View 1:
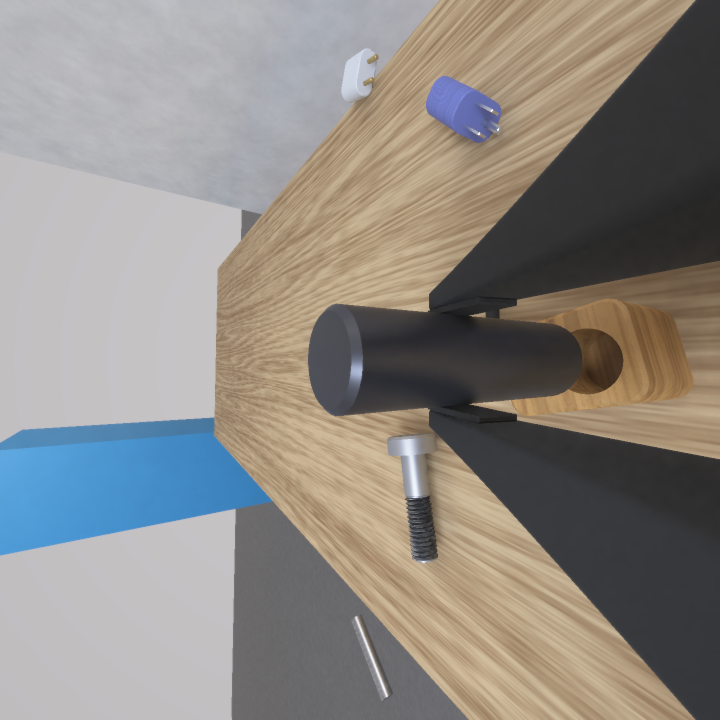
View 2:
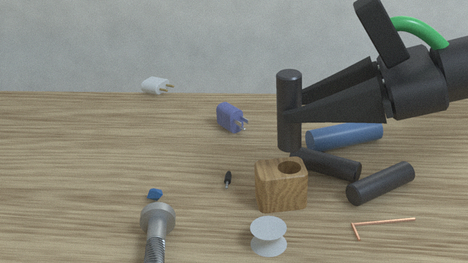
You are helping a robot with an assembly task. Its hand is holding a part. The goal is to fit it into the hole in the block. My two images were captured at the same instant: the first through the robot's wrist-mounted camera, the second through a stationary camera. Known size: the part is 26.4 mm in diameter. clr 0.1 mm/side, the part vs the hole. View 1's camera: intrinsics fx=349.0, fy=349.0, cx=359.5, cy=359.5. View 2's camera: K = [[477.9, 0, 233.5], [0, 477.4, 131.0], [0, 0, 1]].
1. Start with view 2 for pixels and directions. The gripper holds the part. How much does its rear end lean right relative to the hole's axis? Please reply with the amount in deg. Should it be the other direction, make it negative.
-0.7
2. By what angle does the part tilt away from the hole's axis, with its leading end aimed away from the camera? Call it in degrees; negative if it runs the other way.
1.0
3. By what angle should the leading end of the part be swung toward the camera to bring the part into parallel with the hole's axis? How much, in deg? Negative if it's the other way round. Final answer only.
1.0
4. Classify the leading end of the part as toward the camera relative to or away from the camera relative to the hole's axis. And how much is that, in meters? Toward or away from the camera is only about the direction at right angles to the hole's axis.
0.0000 m
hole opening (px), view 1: (584,361)
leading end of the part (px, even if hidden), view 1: (546,359)
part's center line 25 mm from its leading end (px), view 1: (501,359)
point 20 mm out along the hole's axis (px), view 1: (557,360)
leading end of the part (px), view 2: (289,146)
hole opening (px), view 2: (289,167)
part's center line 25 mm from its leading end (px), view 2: (289,127)
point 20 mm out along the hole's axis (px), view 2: (289,152)
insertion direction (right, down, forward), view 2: [0.05, 0.87, 0.49]
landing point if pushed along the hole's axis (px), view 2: (289,167)
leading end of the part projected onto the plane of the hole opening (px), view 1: (584,361)
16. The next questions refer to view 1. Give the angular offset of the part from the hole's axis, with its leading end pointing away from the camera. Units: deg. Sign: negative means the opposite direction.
-0.7
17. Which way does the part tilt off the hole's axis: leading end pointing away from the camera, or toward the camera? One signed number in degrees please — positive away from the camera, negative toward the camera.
-0.7
